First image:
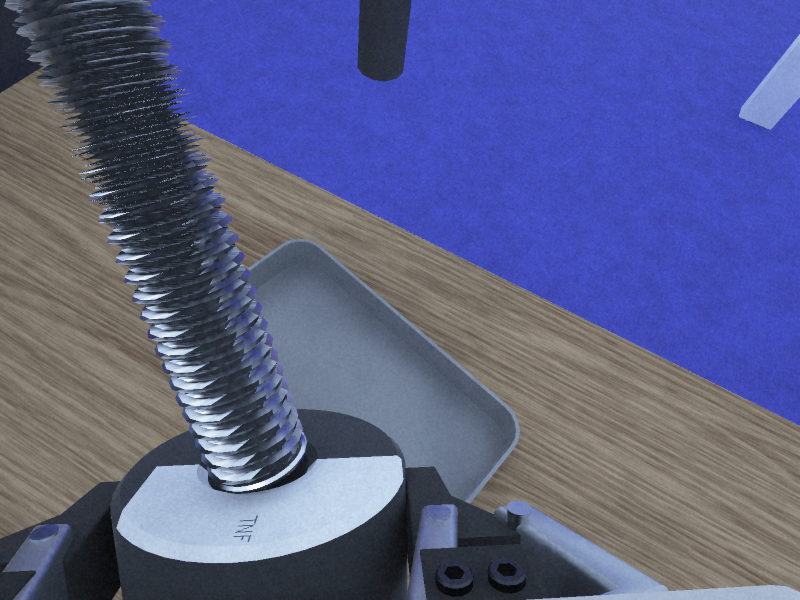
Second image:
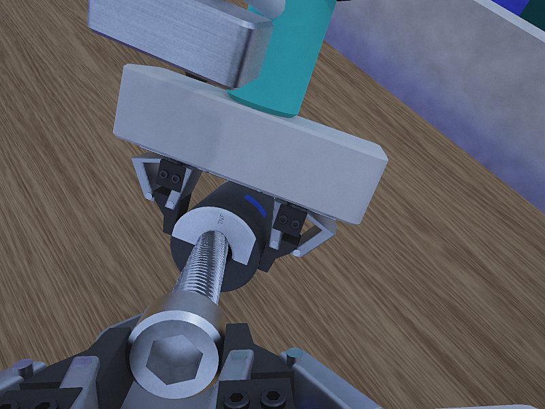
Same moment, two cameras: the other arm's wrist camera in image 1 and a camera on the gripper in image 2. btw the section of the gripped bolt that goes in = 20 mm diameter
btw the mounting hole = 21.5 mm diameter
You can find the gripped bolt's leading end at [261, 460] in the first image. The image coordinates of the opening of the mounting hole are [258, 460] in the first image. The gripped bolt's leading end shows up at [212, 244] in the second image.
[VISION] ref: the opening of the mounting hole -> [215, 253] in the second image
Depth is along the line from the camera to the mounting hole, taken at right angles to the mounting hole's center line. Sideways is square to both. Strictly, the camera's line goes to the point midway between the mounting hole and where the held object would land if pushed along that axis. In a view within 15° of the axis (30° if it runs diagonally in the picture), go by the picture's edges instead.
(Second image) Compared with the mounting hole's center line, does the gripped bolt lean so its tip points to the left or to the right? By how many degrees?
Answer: Left, 7°
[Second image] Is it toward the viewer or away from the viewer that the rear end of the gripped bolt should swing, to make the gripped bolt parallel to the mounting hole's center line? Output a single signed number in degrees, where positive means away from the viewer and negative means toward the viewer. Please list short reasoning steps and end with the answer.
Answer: If it were straight, the gripped bolt would be seen about 31° from end-on
It's seen about 18° from end-on
Its rear end leans 31 - 18 = 13° toward the viewer, so its tip points away from the viewer
Answer: 13
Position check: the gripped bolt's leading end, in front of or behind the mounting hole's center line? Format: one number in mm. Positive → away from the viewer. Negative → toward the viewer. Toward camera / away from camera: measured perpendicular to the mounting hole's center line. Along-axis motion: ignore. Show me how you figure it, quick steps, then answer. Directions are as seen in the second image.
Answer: The second image: tip at [212, 244], mounting hole at [215, 253]
The first image: tip at [261, 460], mounting hole at [258, 460]
Let g be the gap along the axis, d the offset away from the second image's camera, and s the offset to the right in the second image
s ≈ -4.8 mm
In the second image it looks -3.6 mm out along the axis: 0.53 g + 0.85 d + 0.02 s = -3.6
In the first image it looks 0.0 mm out along the axis: 0.89 g + 0.38 d + 0.24 s = 0.0
Solving: g = 4.2 mm, d = -6.7 mm
Answer: -6.7
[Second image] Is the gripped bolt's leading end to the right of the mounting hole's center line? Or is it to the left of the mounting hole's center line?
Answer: Left
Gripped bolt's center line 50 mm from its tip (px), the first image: [170, 225]
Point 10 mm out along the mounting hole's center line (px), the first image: [255, 418]
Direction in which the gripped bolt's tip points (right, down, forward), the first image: [0.20, 0.90, 0.39]
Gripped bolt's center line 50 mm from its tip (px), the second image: [202, 275]
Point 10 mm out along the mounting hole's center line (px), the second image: [209, 260]
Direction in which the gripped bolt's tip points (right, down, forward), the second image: [-0.06, -0.19, 0.98]
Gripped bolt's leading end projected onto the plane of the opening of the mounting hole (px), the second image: [215, 241]
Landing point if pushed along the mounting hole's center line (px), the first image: [262, 479]
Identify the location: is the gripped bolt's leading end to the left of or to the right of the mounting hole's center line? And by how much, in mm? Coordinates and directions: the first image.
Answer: Right, 0.4 mm
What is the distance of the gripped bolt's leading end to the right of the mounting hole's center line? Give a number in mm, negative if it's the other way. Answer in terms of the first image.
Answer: 0.4
